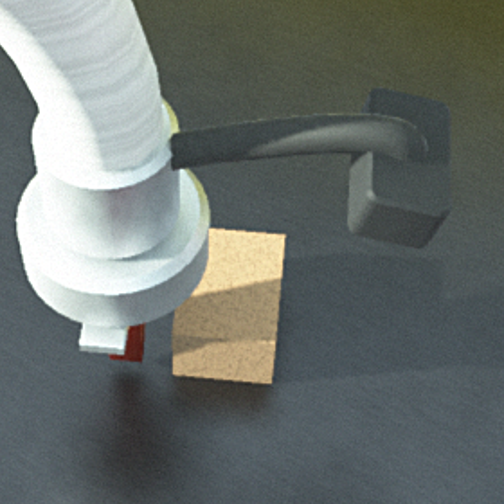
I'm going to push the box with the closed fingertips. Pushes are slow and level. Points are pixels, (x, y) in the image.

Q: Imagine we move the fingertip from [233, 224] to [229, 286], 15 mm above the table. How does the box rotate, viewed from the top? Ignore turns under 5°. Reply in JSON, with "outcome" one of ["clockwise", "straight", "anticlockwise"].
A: {"outcome": "straight"}
